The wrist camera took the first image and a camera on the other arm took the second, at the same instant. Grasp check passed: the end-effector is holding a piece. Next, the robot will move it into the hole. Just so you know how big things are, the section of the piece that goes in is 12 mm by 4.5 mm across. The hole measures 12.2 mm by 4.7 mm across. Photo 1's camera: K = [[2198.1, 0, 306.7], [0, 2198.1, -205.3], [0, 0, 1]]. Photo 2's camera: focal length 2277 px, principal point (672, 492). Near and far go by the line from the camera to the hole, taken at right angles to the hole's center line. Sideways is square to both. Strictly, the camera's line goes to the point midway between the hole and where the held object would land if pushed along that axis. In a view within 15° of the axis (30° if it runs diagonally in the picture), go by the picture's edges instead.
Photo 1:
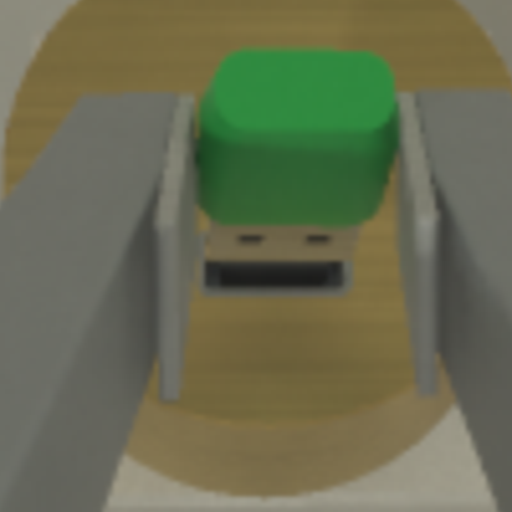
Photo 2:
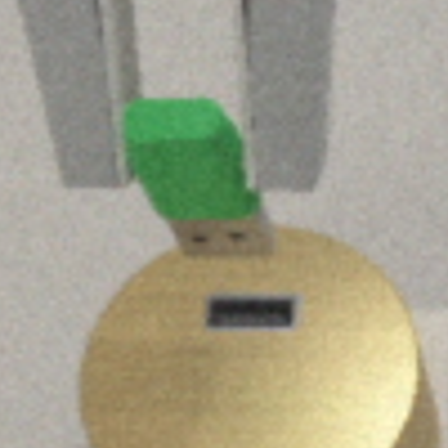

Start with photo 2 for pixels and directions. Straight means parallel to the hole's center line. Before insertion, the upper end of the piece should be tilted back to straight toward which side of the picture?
Right
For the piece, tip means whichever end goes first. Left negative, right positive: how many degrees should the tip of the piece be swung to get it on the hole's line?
-2°
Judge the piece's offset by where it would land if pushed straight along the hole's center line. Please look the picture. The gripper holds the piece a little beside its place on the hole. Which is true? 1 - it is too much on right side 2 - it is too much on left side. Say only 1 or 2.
1
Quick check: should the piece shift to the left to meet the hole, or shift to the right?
It should shift to the left.
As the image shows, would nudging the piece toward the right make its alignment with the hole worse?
Yes
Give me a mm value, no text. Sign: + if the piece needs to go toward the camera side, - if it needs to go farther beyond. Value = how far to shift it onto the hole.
2.4
